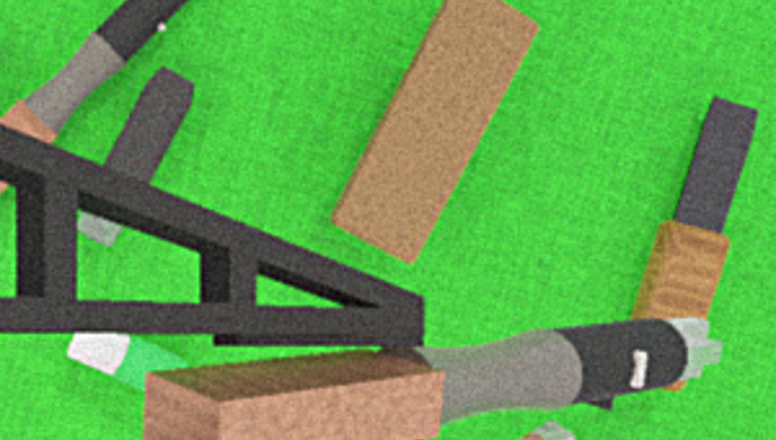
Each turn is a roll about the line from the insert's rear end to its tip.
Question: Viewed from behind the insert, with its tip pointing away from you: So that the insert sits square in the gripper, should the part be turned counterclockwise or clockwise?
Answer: Counterclockwise

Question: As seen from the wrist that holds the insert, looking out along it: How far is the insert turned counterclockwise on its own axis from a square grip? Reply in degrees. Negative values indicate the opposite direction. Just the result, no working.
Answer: -12.0

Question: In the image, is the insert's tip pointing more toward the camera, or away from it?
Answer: Away
